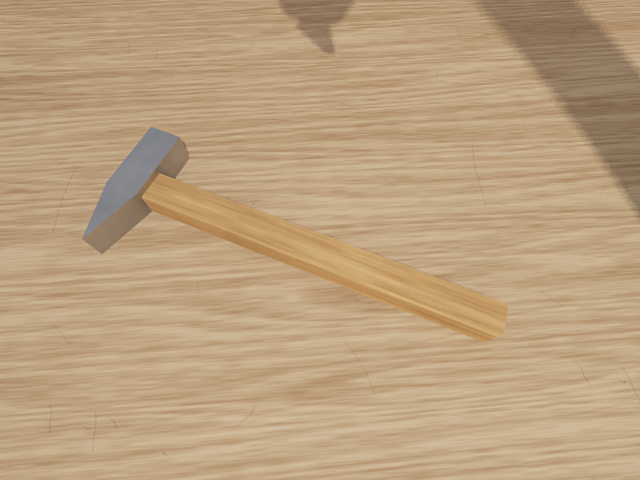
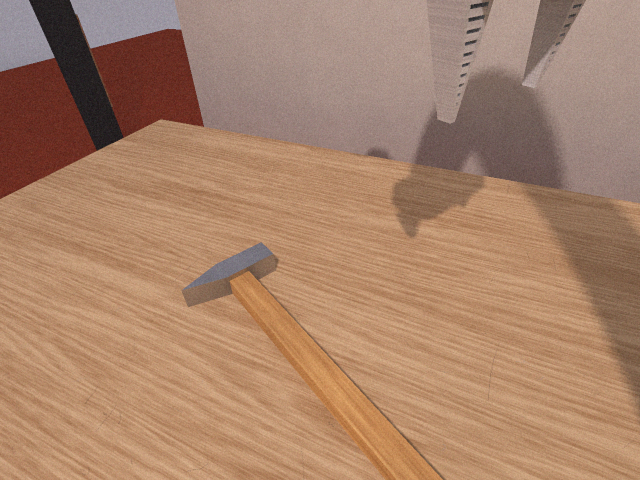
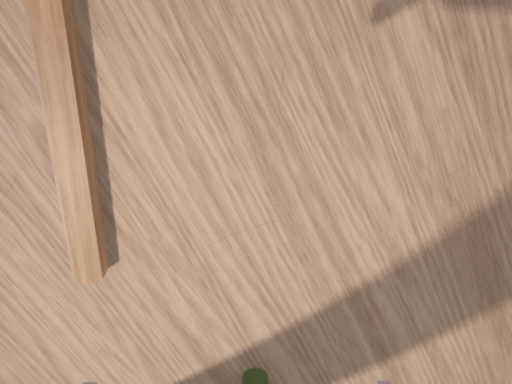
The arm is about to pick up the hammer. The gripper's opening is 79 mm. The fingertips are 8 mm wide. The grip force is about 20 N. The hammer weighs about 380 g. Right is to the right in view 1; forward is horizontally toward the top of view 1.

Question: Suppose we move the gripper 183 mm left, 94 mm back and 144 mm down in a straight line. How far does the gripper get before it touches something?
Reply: All the way
